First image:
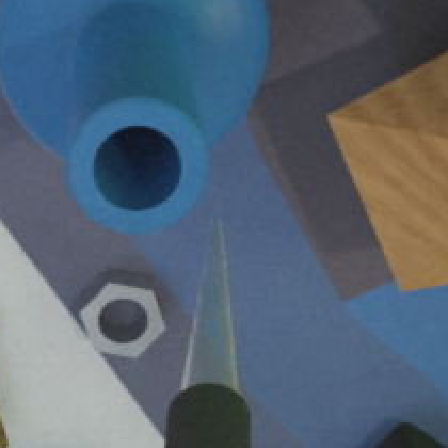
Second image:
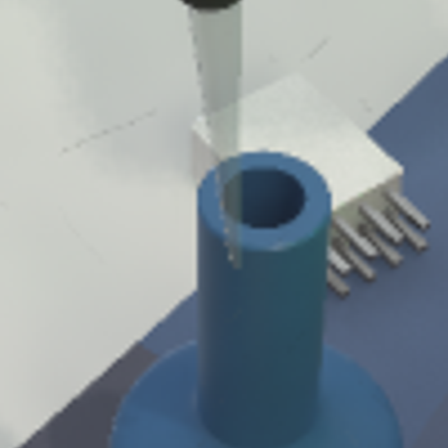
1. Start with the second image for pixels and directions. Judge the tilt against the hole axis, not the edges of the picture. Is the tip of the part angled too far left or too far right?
Too far right
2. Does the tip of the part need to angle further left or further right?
Further left
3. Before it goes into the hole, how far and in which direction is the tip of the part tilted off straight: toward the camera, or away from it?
4° toward the camera
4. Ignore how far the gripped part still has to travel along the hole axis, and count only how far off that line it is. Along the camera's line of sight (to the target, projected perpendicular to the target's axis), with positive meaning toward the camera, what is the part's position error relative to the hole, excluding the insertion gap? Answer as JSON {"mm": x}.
{"mm": 10.2}
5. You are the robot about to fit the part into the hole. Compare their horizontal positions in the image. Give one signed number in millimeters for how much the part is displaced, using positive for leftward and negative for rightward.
+3.0 mm
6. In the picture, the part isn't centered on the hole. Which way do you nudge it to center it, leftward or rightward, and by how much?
Rightward, 3.0 mm
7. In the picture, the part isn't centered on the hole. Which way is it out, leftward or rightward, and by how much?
Leftward, 3.0 mm
